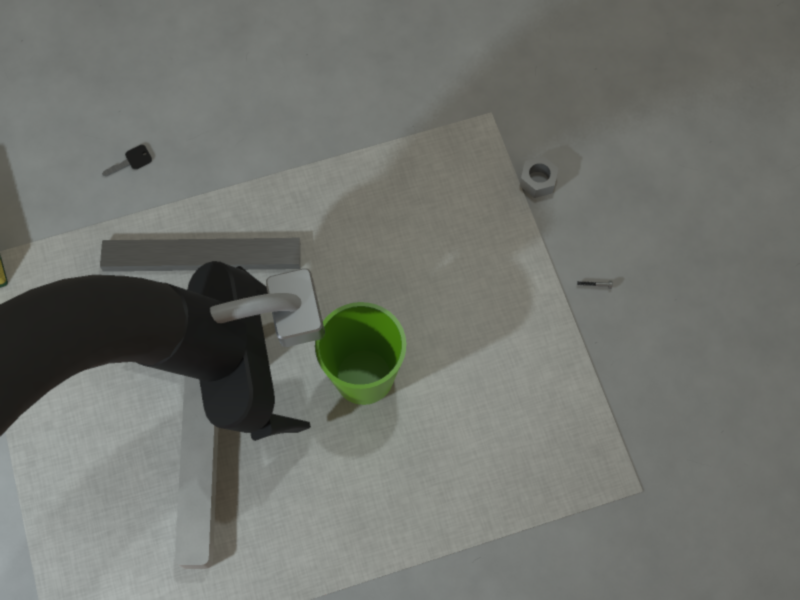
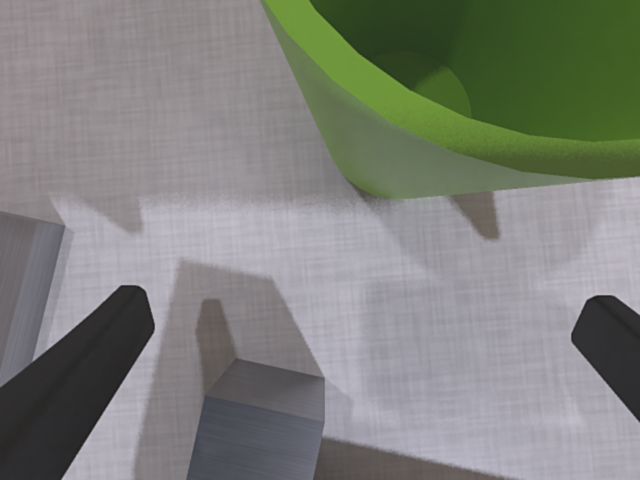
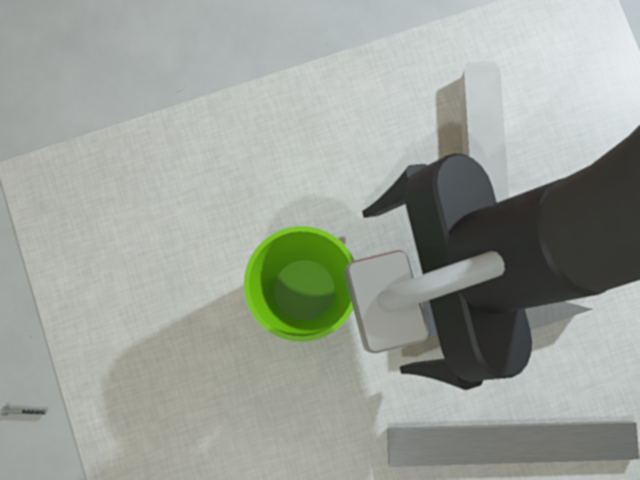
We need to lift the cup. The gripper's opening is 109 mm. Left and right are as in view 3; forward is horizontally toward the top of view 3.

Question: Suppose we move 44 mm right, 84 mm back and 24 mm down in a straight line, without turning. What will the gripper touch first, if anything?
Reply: The solid steel bar
